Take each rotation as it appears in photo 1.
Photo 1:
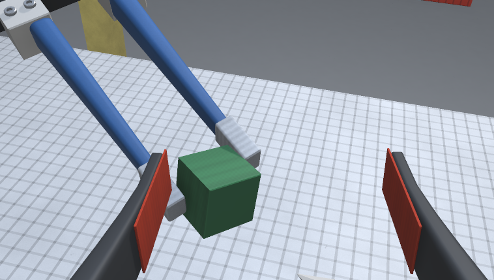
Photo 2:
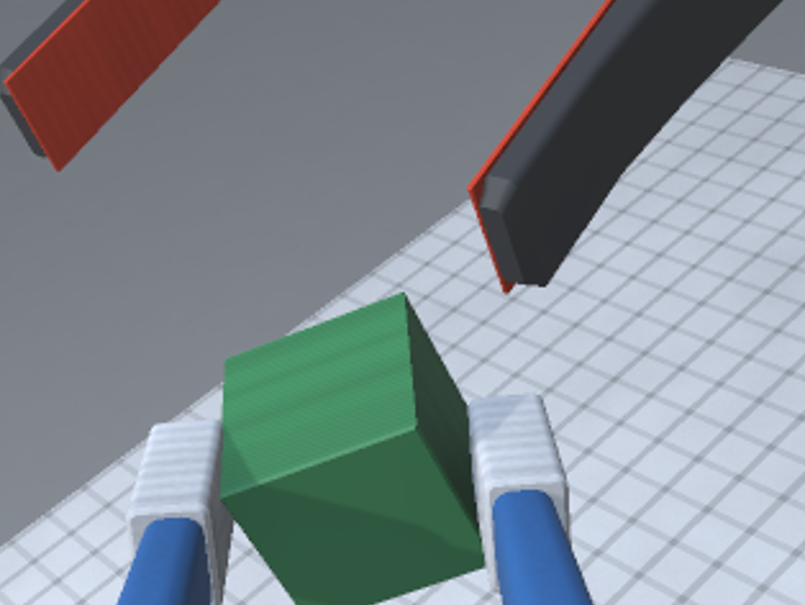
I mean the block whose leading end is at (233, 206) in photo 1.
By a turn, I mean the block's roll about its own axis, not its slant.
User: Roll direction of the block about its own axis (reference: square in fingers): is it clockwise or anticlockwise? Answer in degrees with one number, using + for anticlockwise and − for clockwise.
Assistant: -20.0
